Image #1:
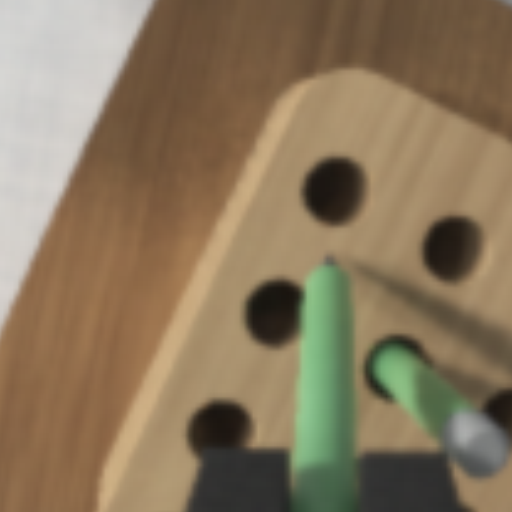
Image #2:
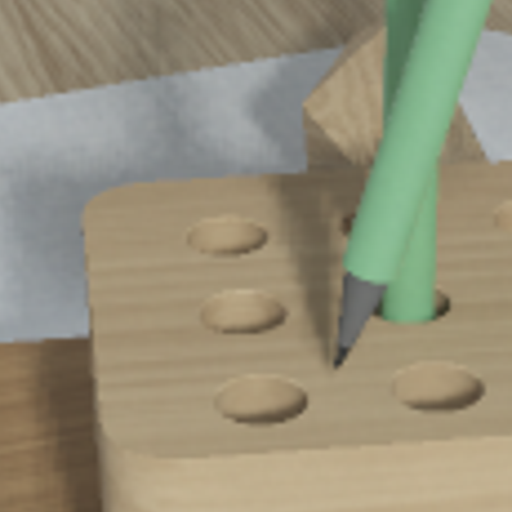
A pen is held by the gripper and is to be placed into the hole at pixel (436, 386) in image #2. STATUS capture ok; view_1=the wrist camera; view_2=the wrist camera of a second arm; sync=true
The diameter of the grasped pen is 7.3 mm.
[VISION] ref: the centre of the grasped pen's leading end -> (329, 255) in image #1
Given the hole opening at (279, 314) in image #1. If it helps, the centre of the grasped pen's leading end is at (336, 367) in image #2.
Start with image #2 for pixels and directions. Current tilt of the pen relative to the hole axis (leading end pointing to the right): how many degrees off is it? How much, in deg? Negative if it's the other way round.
-16
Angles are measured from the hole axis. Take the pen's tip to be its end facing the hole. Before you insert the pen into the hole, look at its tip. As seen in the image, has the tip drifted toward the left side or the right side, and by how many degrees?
The left side, 16 degrees
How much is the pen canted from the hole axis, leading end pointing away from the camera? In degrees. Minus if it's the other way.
-2
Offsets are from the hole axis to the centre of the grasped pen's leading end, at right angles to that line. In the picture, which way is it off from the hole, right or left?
left
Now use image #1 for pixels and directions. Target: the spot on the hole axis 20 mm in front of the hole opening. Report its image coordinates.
(292, 332)
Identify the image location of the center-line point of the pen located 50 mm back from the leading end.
(327, 385)
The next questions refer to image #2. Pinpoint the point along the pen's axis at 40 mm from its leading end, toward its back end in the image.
(430, 86)
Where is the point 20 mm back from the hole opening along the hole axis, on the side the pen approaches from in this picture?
(441, 247)
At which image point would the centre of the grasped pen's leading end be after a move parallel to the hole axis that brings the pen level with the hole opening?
(336, 381)
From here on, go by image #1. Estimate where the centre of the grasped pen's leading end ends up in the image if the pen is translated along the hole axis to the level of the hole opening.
(327, 254)
